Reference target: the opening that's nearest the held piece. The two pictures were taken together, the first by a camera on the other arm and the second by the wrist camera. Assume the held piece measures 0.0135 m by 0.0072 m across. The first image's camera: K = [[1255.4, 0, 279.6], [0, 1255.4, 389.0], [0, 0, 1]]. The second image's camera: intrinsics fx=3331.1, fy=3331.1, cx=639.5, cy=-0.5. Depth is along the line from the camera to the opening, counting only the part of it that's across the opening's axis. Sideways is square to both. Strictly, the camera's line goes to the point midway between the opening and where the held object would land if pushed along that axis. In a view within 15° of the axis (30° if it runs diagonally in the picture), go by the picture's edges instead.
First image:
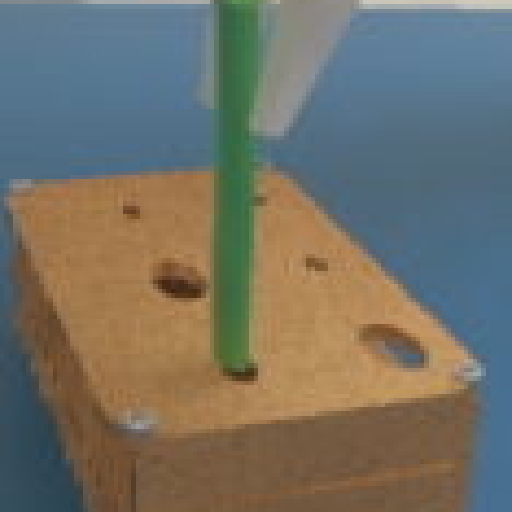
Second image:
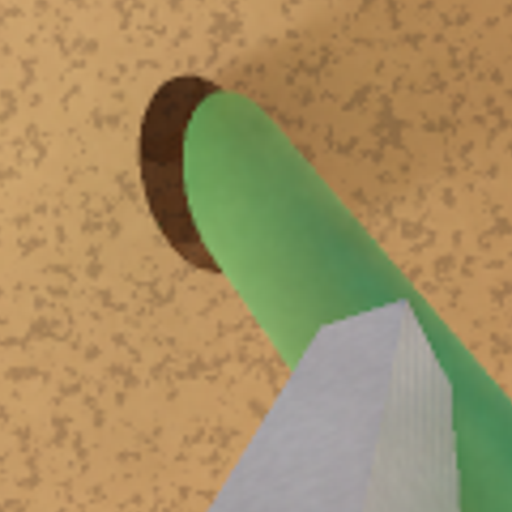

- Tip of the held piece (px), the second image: (244, 191)
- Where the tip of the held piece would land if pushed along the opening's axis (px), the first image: (230, 368)
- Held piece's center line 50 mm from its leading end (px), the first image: (235, 136)

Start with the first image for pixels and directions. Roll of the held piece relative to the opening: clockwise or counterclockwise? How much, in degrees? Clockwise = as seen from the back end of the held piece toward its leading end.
Counterclockwise, 1 degree
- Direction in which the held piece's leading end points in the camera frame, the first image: [-0.04, 0.82, 0.58]
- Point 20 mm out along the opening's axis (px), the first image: (240, 283)
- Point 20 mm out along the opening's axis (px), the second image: (270, 301)
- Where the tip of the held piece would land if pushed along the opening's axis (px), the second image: (232, 169)
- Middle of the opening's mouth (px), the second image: (203, 174)
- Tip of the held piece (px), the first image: (230, 353)

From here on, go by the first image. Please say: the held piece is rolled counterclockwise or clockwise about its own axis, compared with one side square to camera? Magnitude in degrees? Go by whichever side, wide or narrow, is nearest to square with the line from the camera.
Unclear from this view: probably between 12 degrees counterclockwise and 45 degrees counterclockwise. A closer look or another angle would help.

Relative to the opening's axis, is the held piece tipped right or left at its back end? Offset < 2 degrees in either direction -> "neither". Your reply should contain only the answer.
neither

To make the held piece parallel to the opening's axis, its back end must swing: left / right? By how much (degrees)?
0 degrees
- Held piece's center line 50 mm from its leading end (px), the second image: (459, 472)
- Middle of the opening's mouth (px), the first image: (238, 367)

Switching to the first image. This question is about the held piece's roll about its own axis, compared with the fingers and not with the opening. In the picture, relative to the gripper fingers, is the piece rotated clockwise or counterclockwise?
It's rotated clockwise.

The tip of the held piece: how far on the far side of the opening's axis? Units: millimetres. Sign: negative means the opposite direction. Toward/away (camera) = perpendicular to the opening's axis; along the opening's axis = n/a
-0.4

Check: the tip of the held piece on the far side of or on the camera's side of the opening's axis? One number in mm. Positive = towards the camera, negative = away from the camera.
0.4

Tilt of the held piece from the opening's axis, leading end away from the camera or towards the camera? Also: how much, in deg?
Away, 6 degrees

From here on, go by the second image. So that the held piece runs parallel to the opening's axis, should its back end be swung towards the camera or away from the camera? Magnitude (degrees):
Away, 5 degrees

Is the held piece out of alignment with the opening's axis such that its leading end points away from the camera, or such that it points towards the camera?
Away
